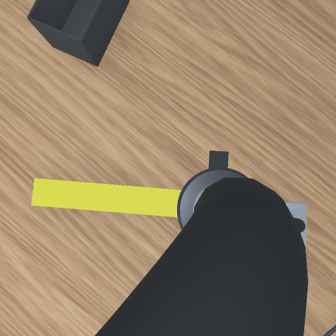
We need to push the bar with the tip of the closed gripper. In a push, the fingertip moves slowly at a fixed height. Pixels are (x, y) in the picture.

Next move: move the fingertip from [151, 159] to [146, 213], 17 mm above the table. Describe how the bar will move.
It slides, and turns clockwise by about 20° (seen from above).
